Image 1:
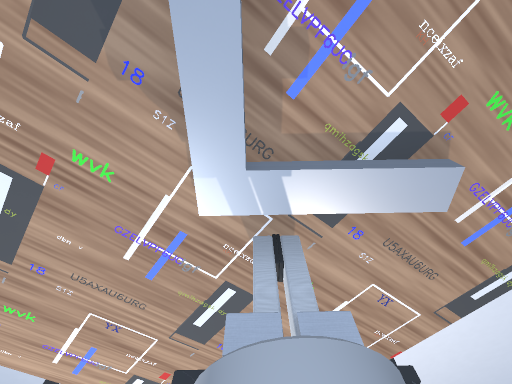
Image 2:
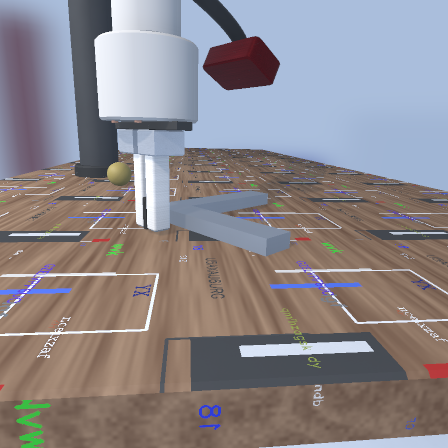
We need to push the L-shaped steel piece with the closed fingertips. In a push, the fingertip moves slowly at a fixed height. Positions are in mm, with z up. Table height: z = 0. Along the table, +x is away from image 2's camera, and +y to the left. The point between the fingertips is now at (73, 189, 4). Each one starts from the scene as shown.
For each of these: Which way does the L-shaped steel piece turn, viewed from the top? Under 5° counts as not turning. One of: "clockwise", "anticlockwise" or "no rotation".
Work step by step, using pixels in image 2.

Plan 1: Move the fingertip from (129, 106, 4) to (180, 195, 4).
Center of mass: (218, 212)
Path: (247, 214) to (167, 202)
Looking along the push, its line passes 18 mm right of the center of mass.
Pushing on the right turns it counterclockwise.
Answer: anticlockwise

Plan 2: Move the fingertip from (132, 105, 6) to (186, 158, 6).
Center of mass: (218, 212)
Path: (248, 212) to (199, 200)
Looking along the push, its line passes 26 mm right of the center of mass.
Pushing on the right turns it counterclockwise.
Answer: anticlockwise

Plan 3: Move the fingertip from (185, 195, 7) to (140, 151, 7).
Center of mass: (218, 212)
Path: (167, 199) to (203, 208)
Looking along the push, its line passes 1 mm right of the center of mass.
That leaves almost no lever to turn it.
Answer: no rotation

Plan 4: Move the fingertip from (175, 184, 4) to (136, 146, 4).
Center of mass: (218, 212)
Path: (175, 203) to (207, 212)
Looking along the push, its line passes 1 mm right of the center of mass.
That leaves almost no lever to turn it.
Answer: no rotation

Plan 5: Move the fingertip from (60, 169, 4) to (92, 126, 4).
Center of mass: (218, 212)
Path: (174, 232) to (227, 223)
Looking along the push, its line passes 32 mm right of the center of mass.
Pushing on the right turns it counterclockwise.
Answer: anticlockwise
